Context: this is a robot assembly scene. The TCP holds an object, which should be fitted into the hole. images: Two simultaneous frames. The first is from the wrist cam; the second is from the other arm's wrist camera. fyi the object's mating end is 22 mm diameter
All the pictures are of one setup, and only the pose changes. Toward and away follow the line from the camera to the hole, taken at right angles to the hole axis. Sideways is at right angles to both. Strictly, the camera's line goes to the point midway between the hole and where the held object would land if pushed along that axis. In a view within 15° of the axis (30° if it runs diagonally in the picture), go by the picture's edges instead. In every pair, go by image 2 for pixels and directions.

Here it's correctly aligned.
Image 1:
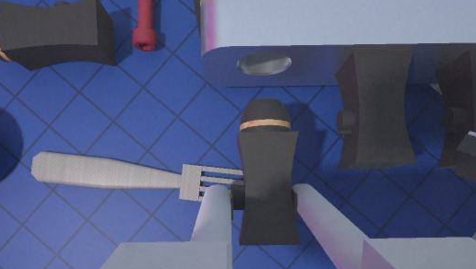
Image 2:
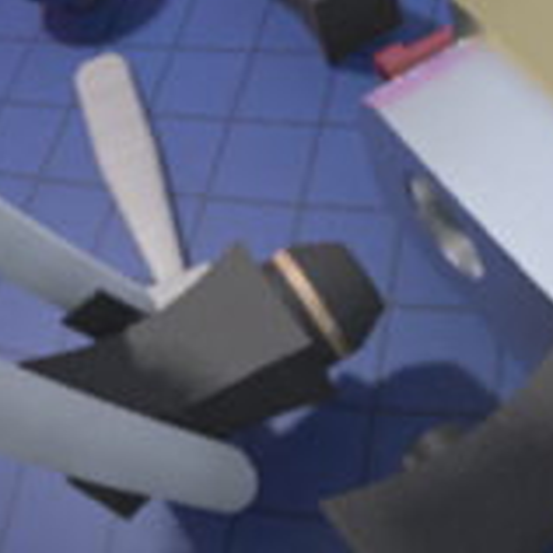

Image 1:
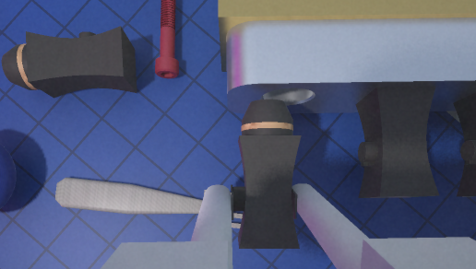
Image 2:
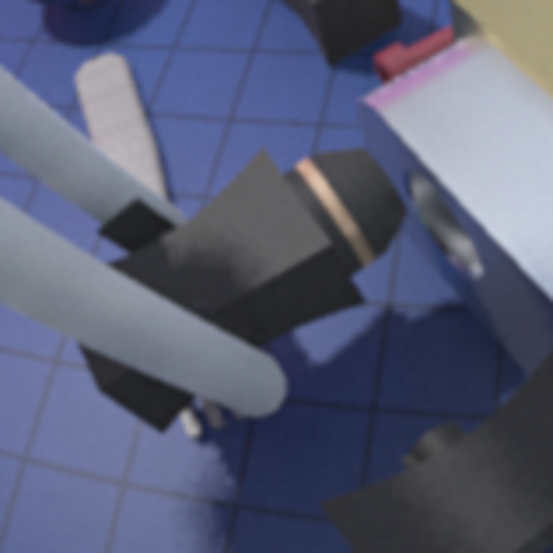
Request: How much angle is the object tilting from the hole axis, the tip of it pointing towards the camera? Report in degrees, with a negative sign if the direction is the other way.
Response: 5

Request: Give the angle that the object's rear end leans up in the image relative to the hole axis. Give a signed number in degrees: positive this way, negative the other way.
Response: -2

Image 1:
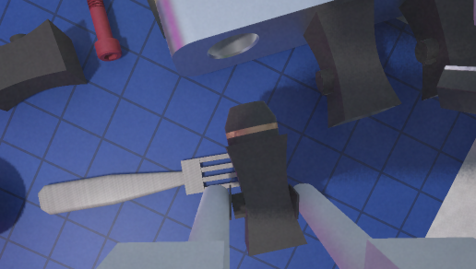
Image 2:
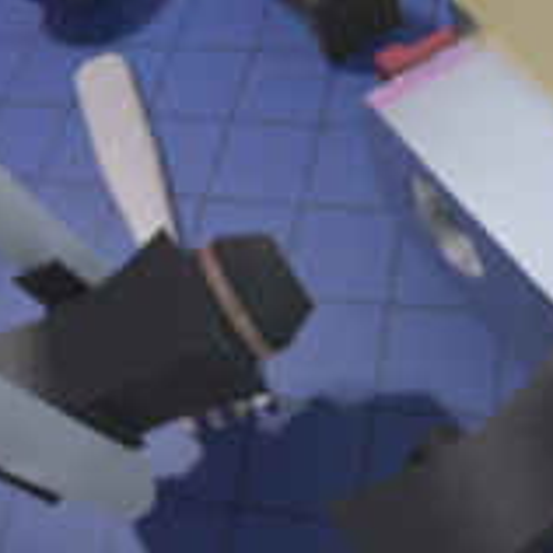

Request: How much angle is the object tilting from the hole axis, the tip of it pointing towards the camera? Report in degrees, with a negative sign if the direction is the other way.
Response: 6

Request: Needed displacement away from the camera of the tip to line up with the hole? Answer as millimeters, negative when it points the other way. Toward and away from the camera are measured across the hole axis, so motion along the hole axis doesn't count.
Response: 7.2

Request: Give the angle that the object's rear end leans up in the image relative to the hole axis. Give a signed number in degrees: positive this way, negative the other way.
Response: 1

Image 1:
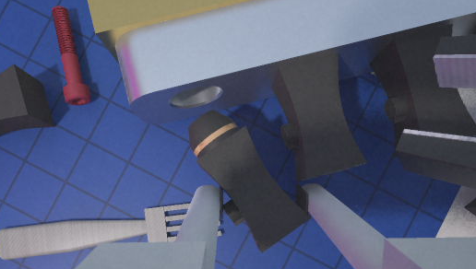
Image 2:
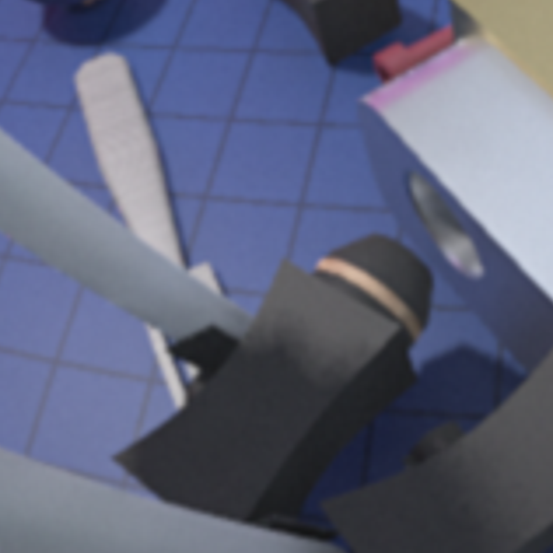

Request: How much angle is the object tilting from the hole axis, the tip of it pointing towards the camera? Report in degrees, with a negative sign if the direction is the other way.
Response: -11

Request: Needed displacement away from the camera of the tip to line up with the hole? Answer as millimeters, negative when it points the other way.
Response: -2.5

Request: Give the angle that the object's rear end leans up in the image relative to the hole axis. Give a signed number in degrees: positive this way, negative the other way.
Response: -18

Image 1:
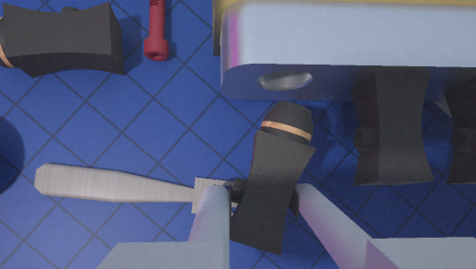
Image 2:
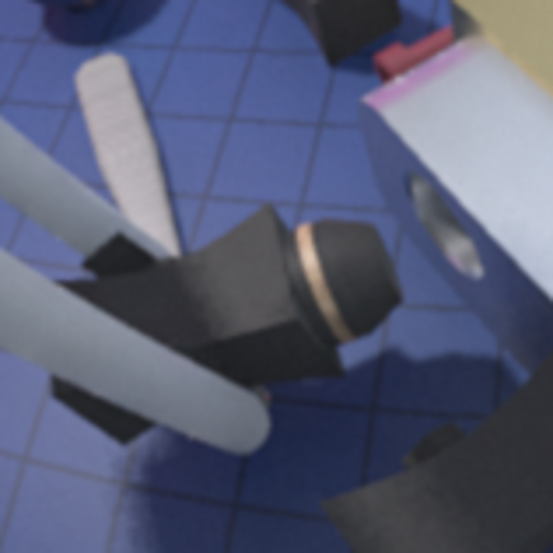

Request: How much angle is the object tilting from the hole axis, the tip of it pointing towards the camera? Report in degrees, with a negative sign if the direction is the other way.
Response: 16

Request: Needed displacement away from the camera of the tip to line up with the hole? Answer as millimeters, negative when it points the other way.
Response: 5.4

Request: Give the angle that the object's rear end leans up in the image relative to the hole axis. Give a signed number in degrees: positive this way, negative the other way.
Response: 11
